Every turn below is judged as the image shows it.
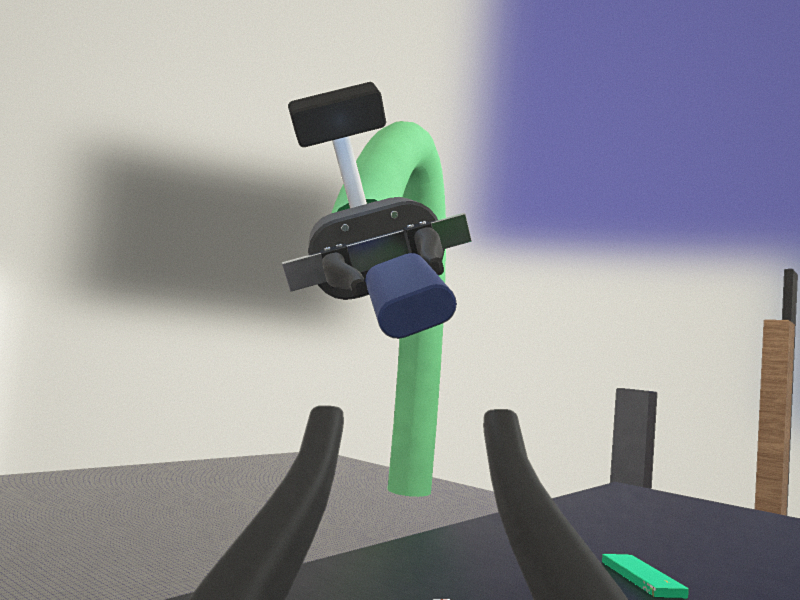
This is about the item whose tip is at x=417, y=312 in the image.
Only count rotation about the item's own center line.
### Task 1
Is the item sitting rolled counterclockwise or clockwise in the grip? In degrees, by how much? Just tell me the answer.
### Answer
5° counterclockwise
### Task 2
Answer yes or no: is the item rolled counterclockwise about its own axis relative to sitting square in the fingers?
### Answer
yes
